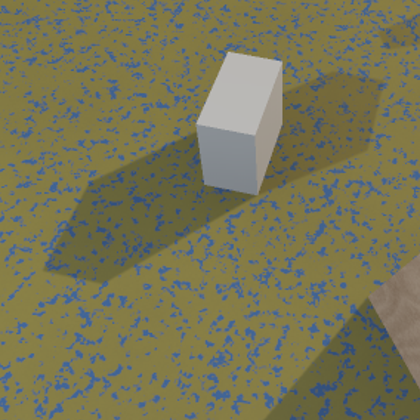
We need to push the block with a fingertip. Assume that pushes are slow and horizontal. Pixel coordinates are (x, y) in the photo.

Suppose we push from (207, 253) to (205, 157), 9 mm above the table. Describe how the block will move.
It slides, and turns clockwise by about 15° (seen from above).
